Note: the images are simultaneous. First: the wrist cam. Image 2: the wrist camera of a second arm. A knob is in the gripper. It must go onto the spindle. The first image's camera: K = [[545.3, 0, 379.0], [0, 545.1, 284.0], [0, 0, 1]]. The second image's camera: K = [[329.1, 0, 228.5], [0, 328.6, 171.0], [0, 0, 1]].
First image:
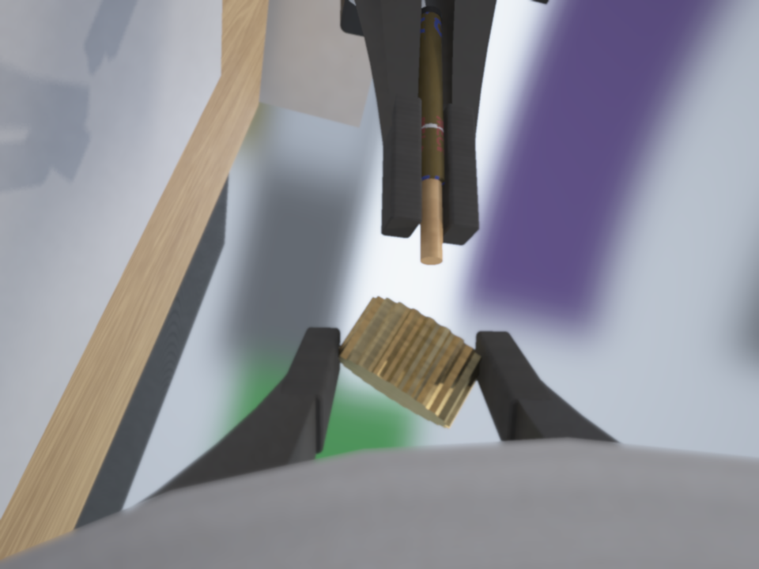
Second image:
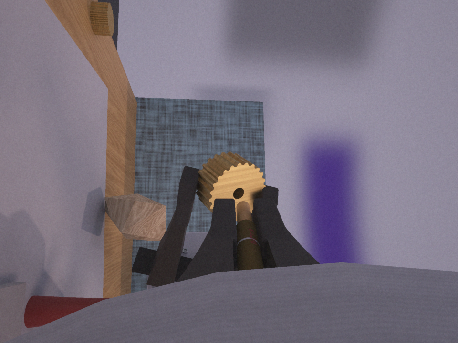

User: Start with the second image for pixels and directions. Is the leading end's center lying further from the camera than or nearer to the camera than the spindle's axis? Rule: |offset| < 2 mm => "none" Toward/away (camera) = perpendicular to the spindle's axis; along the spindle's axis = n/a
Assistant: none
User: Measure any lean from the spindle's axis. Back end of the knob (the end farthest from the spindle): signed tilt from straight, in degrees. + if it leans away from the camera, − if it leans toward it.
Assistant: -14.3°
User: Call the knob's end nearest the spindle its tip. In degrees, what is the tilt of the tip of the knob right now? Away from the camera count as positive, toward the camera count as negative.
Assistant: +14.3°
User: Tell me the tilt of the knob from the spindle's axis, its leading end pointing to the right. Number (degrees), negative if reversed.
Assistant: 27.5
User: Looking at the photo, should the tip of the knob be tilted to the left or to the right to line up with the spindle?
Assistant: To the left.
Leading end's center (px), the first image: [426, 333]
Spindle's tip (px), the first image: [431, 261]
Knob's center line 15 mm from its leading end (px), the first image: [396, 381]
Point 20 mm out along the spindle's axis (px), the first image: [432, 331]
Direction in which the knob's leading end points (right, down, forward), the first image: [0.53, -0.81, 0.25]
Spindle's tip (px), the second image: [243, 207]
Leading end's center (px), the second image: [238, 193]
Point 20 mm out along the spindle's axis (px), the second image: [241, 194]
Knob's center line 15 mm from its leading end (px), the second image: [225, 182]
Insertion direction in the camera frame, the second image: [0.00, 0.24, -0.97]
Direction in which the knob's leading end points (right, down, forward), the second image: [0.48, 0.37, -0.80]
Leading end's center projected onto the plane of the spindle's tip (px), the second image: [239, 206]
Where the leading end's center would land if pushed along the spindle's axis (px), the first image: [425, 261]
